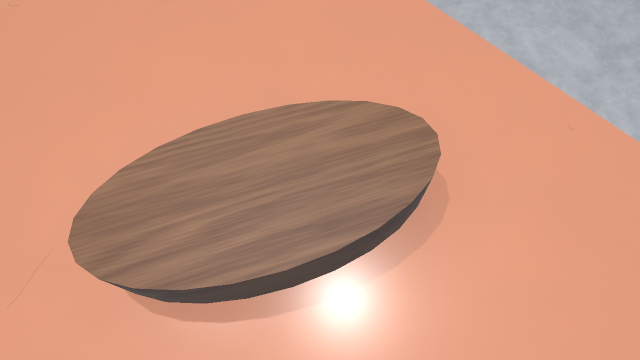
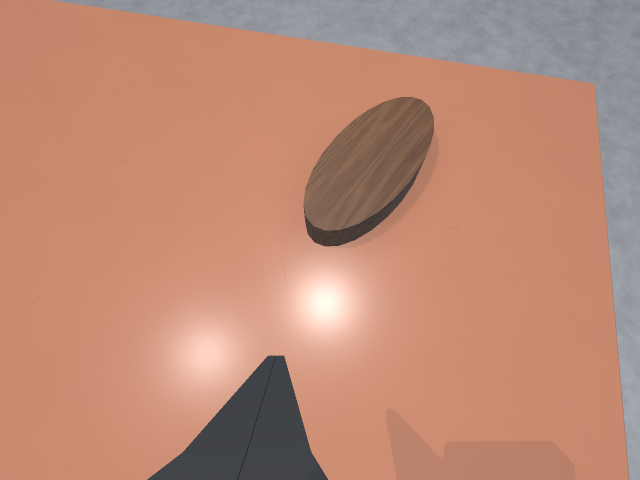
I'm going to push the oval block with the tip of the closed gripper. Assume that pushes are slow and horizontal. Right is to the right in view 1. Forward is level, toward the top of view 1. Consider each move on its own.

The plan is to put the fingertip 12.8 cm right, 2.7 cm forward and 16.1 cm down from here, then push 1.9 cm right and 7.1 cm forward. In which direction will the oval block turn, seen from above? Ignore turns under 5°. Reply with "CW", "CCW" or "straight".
straight

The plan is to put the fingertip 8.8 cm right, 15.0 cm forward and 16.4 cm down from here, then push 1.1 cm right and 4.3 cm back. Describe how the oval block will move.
It slides, and turns counterclockwise by about 20° (seen from above).

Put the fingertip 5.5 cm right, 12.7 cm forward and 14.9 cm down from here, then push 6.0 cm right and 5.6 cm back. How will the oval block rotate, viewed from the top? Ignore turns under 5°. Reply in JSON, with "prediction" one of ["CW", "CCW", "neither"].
{"prediction": "CCW"}

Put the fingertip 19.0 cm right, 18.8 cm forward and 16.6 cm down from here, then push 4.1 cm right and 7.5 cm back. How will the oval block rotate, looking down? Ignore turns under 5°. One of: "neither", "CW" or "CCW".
CW

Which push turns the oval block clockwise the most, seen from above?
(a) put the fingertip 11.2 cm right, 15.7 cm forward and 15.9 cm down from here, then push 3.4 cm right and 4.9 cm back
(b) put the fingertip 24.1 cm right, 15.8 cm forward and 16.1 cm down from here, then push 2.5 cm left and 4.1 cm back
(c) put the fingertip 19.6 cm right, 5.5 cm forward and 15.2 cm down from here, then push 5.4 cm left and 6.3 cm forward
(b)

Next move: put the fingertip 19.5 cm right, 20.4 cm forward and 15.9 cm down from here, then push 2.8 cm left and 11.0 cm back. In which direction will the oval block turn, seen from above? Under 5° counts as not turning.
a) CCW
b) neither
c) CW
c

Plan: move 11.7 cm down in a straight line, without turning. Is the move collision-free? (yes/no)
yes

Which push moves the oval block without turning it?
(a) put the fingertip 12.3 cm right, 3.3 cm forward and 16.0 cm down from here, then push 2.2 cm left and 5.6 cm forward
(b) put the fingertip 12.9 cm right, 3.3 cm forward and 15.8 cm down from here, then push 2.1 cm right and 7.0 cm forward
(b)
